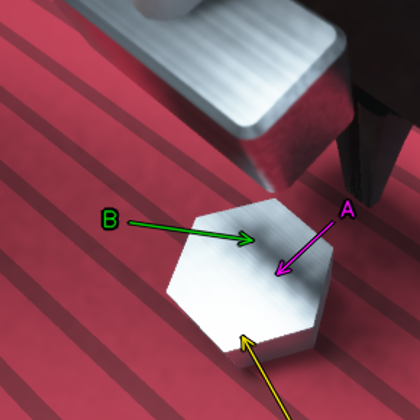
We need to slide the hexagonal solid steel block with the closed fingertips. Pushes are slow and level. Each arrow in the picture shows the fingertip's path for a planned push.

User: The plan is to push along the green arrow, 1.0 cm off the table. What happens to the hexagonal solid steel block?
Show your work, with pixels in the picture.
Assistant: The push goes from [129, 222] to [251, 240].
In the picture, it goes mostly right.
The center of mass is at [256, 284]. Projected to the push's height, it's at [258, 289].
The push's line passes above the center of mass.
Pushing right, above the center of mass, turns it clockwise.
Answer: It slides, and turns clockwise by about 30° (seen from above).
